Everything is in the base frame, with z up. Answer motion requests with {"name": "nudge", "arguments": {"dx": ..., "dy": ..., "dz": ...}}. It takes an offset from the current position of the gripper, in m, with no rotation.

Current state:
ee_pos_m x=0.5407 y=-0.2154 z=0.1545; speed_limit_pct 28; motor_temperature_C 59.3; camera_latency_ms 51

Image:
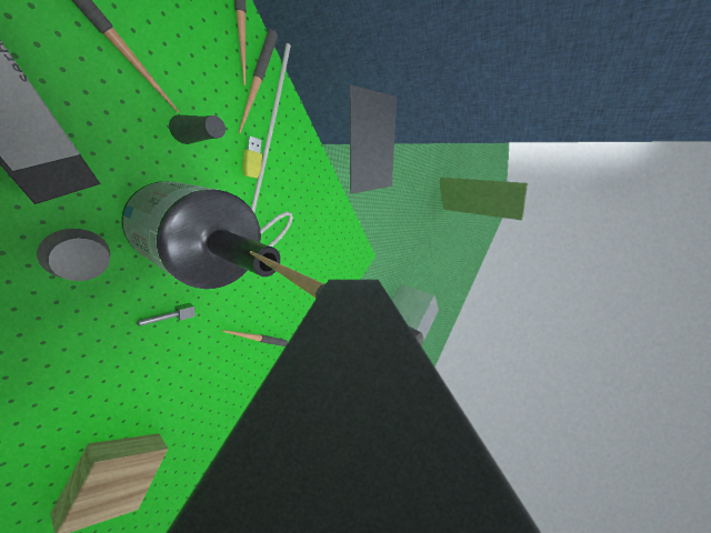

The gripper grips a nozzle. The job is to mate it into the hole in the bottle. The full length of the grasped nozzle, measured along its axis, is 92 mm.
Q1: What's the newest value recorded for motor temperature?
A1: 59.3 C
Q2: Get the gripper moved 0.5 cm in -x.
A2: {"name": "nudge", "arguments": {"dx": -0.0050, "dy": 0.0000, "dz": 0.0000}}
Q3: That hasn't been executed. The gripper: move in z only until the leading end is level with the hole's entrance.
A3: {"name": "nudge", "arguments": {"dx": 0.0000, "dy": 0.0000, "dz": -0.0002}}
